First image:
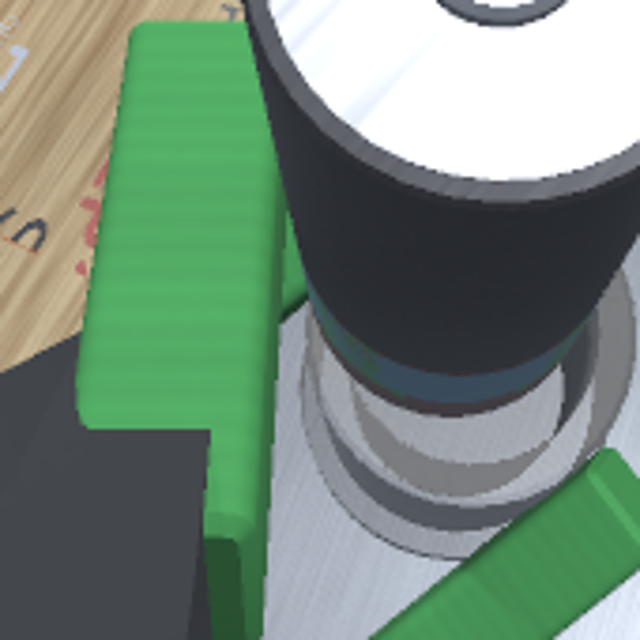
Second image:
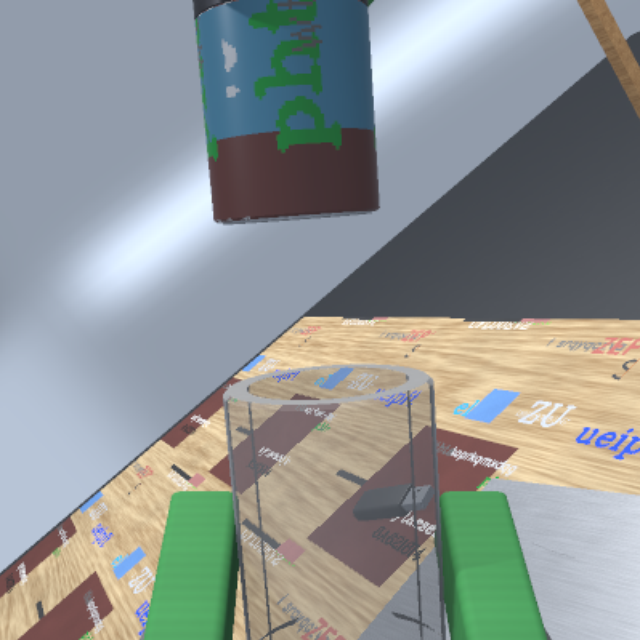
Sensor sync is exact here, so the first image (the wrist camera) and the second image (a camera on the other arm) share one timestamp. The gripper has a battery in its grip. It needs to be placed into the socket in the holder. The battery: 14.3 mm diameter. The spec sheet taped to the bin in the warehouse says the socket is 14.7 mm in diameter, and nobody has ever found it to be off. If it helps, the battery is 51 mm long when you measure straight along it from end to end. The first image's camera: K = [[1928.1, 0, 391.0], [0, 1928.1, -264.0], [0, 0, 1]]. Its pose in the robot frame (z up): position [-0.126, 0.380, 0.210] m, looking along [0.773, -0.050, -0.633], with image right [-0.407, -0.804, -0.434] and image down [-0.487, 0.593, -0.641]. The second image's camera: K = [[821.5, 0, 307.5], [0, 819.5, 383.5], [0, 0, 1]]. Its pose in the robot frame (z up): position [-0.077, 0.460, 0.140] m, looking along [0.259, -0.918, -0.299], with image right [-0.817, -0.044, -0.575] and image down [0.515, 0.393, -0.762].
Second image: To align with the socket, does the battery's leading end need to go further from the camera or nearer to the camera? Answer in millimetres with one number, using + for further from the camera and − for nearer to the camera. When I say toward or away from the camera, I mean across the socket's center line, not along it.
0.9
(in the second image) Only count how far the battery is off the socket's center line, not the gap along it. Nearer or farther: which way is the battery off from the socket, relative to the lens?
Nearer
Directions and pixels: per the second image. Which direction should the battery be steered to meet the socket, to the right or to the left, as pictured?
It should be steered to the right.
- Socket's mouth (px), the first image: [471, 327]
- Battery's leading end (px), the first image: [448, 269]
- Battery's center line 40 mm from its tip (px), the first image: [483, 46]
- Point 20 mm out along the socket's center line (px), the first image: [487, 264]
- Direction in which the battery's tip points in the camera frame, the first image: [0.00, 0.43, 0.90]
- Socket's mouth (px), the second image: [327, 382]
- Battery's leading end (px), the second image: [297, 219]
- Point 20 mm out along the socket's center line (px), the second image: [311, 155]
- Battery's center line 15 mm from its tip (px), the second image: [283, 35]
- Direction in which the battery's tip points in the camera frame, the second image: [0.08, 0.98, 0.19]
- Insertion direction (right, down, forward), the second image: [0.08, 0.98, 0.19]
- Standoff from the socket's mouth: 14.7 mm
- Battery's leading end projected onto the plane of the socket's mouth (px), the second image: [310, 385]
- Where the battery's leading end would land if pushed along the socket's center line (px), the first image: [441, 314]
